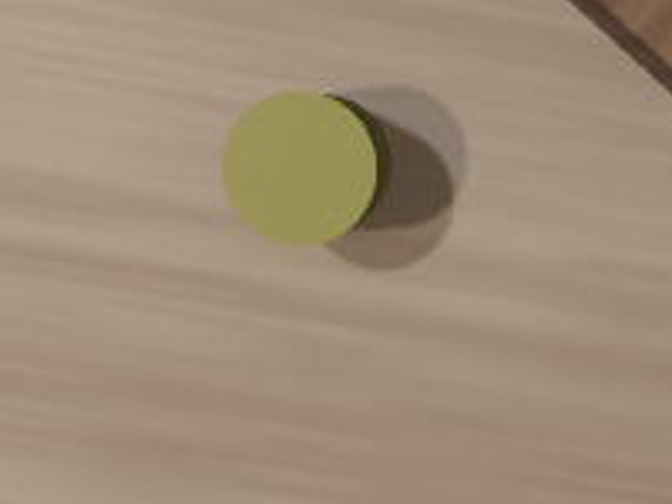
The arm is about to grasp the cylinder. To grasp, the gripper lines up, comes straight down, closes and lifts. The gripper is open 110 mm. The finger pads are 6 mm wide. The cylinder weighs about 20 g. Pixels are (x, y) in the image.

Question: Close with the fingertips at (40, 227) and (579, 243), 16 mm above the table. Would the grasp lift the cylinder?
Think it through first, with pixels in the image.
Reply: Way in: clear.
The fingers overlap it by 16 mm from their tips.
They meet a corner or a slope.
That's too steep for friction to hold.
Answer: No.
